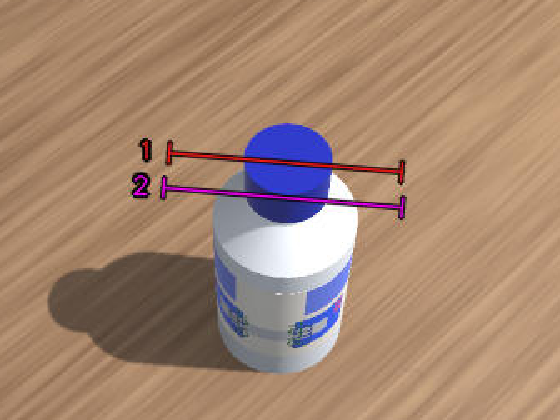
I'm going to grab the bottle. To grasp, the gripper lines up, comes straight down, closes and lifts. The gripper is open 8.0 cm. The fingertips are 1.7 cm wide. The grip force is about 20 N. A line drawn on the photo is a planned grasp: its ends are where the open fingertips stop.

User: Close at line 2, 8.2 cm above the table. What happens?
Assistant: It's held firmly, and lifts cleanly.
